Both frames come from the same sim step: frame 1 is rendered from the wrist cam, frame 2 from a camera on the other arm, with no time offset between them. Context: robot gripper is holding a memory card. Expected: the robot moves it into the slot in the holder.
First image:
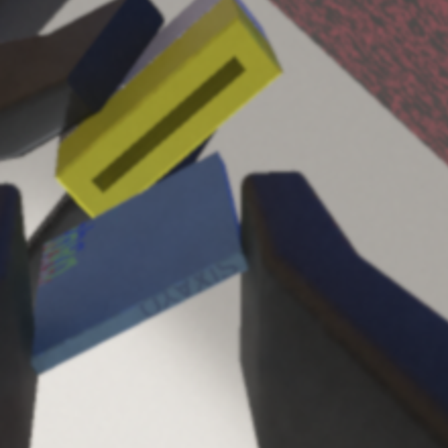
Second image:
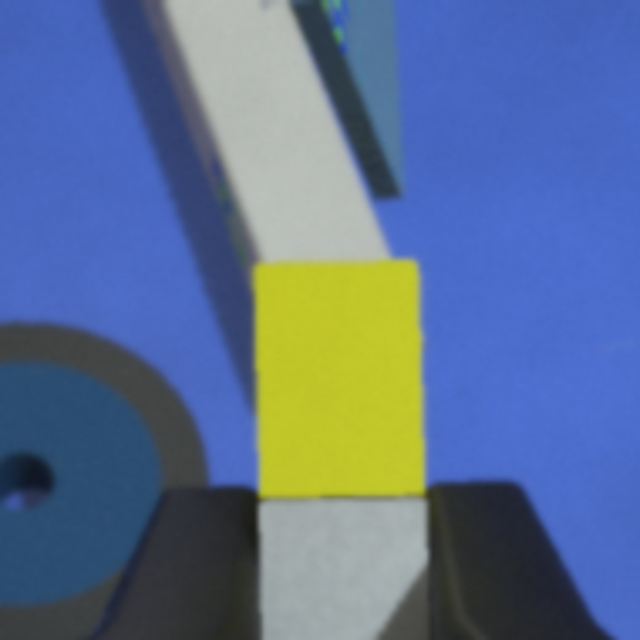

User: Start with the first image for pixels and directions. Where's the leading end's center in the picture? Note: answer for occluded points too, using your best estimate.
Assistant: (133, 204)
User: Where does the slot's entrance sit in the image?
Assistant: (166, 126)
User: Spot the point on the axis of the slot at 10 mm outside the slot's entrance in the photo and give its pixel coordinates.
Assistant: (170, 151)
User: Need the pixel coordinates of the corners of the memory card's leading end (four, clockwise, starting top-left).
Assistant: (44, 243), (217, 149), (225, 165), (53, 257)
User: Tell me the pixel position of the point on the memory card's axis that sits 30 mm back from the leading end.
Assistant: (136, 307)
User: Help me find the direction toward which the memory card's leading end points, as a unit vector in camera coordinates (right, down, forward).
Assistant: [-0.03, -0.53, 0.85]
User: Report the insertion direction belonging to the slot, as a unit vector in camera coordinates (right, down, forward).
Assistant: [-0.04, -0.54, 0.84]
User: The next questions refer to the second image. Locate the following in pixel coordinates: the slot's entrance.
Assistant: (339, 365)
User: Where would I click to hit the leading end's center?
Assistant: (351, 110)
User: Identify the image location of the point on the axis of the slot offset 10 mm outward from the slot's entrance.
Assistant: (335, 217)
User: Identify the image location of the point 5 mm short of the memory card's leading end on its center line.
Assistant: (347, 33)
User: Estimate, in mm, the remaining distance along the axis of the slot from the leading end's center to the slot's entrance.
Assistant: 13 mm
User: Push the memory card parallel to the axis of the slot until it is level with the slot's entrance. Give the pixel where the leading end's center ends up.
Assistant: (356, 320)
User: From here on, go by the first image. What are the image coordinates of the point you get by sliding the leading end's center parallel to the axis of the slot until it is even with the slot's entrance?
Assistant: (131, 168)
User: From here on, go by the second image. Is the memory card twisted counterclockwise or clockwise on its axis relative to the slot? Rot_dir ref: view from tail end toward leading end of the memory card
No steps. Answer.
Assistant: clockwise
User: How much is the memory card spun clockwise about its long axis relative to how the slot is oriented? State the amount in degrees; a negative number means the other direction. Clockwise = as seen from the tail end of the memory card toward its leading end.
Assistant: 12
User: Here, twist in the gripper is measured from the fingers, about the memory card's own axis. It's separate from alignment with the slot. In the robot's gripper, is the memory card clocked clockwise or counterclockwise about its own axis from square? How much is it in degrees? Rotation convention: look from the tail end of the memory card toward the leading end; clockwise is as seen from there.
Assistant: counterclockwise, 27 degrees
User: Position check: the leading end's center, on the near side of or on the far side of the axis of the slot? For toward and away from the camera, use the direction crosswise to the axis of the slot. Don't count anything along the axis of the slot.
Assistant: near side
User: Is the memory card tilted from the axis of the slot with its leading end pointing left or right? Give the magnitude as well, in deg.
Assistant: right, 1 degree
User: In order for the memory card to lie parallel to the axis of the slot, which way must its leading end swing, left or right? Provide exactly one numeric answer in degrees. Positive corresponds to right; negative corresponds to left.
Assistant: -1
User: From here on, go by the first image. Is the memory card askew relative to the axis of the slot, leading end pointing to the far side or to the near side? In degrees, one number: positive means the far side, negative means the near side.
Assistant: 1
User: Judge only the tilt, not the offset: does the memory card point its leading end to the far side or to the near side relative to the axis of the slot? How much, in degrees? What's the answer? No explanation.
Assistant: far side, 1 degree
